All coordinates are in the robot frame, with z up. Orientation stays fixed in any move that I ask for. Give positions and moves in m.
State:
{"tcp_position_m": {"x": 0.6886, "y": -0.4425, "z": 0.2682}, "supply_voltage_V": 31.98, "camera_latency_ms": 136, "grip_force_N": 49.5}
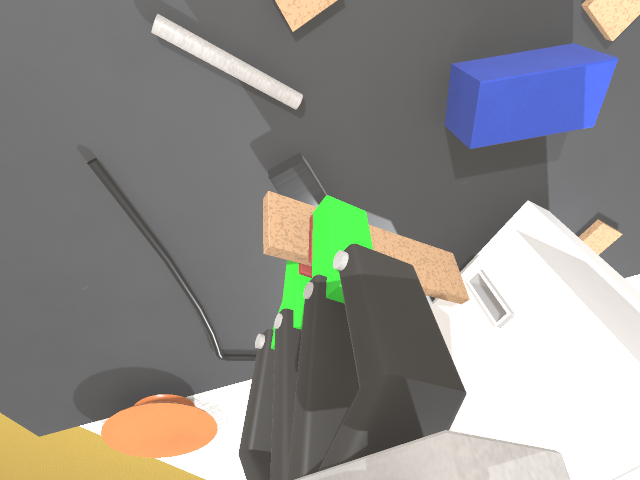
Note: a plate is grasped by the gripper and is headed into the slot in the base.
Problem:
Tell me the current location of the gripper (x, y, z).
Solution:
{"x": 0.6886, "y": -0.4425, "z": 0.2682}
